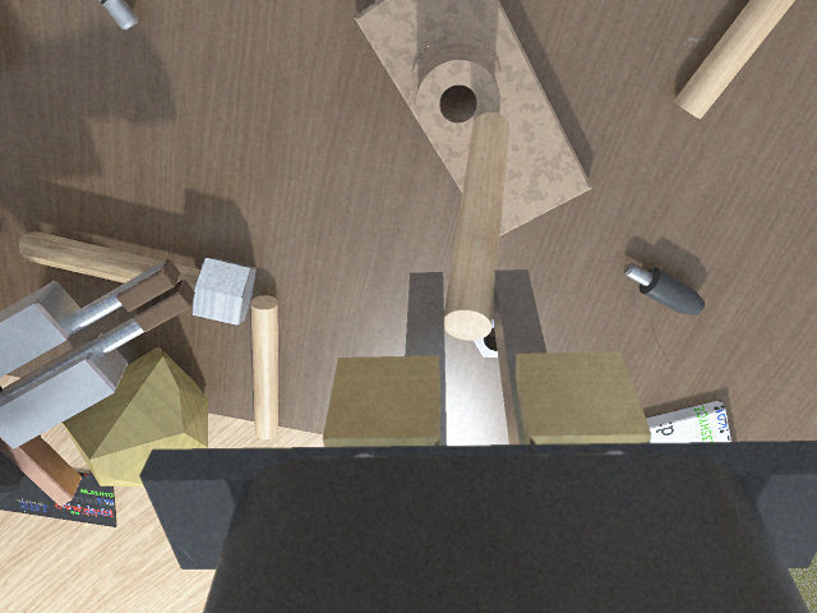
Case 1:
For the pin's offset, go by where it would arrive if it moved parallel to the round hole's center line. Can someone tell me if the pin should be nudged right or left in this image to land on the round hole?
It should be nudged left.
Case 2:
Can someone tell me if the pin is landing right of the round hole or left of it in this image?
It's landing right of it.
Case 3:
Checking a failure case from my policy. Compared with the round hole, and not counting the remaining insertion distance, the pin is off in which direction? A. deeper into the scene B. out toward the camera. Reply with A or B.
A
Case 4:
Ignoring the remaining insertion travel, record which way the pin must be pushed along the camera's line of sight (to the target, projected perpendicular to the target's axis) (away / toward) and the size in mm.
Toward, 7.9 mm
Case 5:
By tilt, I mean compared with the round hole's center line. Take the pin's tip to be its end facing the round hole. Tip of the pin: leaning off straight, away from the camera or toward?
Toward
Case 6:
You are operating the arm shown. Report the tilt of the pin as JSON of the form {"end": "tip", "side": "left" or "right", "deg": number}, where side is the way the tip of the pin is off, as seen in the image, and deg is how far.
{"end": "tip", "side": "right", "deg": 10.6}
